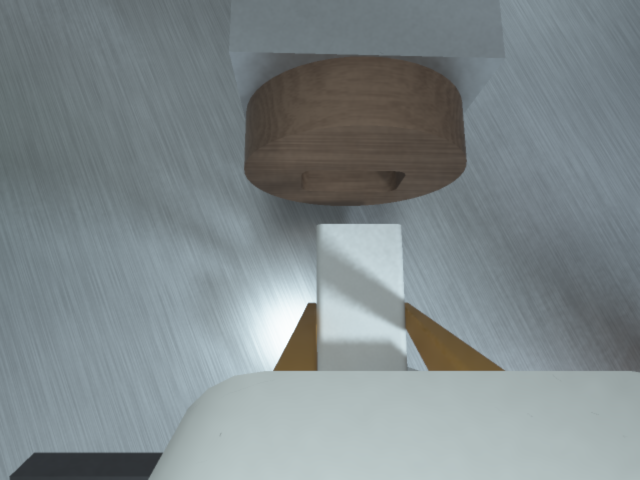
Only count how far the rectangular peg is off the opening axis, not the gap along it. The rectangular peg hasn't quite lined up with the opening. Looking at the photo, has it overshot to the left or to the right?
It has overshot to the right.
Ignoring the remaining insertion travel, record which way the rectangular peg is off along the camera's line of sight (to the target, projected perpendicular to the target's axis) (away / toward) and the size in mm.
Away, 17.4 mm
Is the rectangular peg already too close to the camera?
No
